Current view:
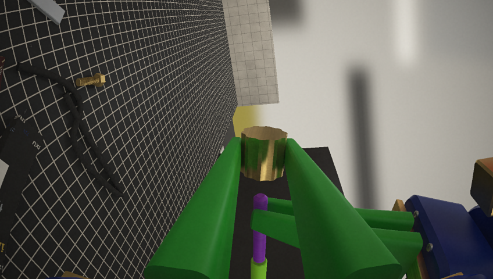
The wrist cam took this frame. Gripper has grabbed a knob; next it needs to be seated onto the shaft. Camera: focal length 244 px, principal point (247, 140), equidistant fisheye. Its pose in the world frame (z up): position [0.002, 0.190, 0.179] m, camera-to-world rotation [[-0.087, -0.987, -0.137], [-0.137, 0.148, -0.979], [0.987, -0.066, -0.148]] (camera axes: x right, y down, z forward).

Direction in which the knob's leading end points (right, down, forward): [-0.04, 0.94, 0.34]
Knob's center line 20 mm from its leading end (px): (264, 135)

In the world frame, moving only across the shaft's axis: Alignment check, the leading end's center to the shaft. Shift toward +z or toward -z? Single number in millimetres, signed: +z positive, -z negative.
-0.8
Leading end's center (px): (261, 170)
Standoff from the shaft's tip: 19.2 mm

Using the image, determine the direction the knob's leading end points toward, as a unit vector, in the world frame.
[-0.97, -0.19, -0.16]

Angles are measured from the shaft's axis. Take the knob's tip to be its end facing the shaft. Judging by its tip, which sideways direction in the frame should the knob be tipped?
Right

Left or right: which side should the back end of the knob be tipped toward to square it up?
Left
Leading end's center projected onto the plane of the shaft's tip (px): (261, 200)

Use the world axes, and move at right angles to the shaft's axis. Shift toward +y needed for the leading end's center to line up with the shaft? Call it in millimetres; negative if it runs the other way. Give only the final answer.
-5.0

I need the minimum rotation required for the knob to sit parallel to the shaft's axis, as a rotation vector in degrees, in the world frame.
[-1, 3, 0]
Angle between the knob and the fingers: 90°

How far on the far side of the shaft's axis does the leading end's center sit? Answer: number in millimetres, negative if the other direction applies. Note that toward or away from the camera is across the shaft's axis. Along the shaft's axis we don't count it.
-5.1
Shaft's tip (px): (260, 195)

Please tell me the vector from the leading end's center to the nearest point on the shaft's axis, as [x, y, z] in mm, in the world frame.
[1.1, -5.0, -0.8]
